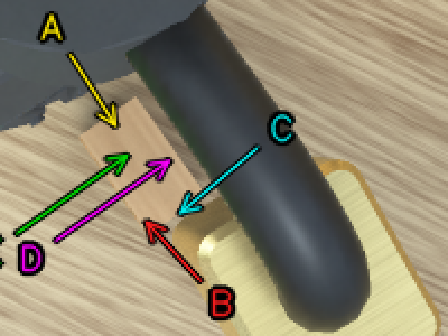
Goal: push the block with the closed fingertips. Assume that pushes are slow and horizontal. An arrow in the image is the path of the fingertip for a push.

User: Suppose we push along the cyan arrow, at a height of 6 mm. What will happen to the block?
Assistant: It slides, and turns clockwise by about 45° (seen from above).
